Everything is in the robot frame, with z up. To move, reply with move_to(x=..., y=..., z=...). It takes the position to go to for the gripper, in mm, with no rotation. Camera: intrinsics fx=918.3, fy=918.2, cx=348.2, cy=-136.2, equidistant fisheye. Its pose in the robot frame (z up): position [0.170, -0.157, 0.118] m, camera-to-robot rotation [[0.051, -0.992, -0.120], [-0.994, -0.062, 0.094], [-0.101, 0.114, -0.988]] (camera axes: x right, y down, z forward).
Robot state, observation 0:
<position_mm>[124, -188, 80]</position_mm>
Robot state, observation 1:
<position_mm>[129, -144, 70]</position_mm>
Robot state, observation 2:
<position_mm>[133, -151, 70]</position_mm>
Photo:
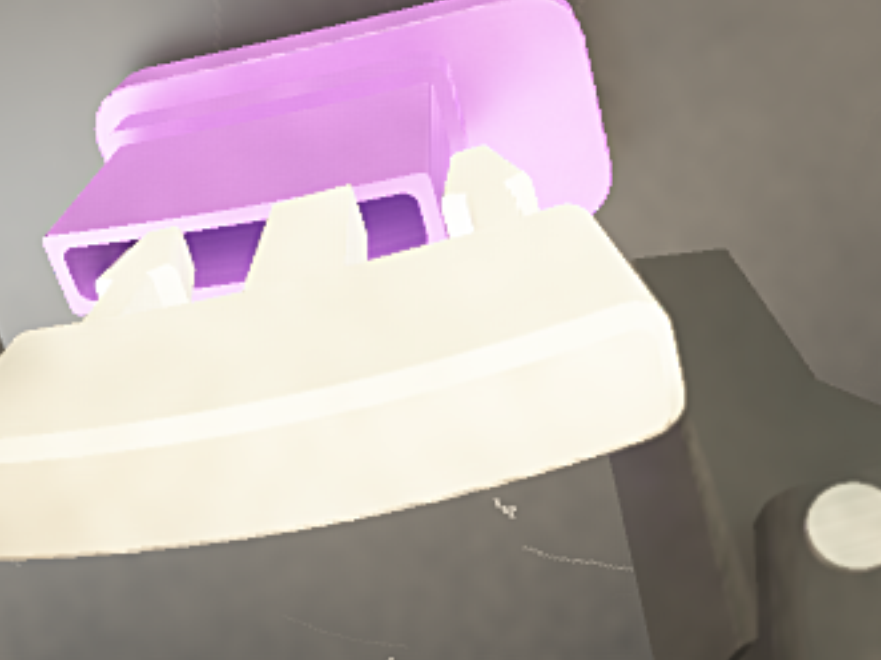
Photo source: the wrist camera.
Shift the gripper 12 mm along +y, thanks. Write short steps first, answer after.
Now at [133, -151, 70]
Move by [0, 12, 0]
x: 133 + 0 = 133
y: -151 + 12 = -139
z: 70 + 0 = 70
Answer: move_to(x=133, y=-139, z=70)
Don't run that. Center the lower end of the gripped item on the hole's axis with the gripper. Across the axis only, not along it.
move_to(x=125, y=-142, z=70)
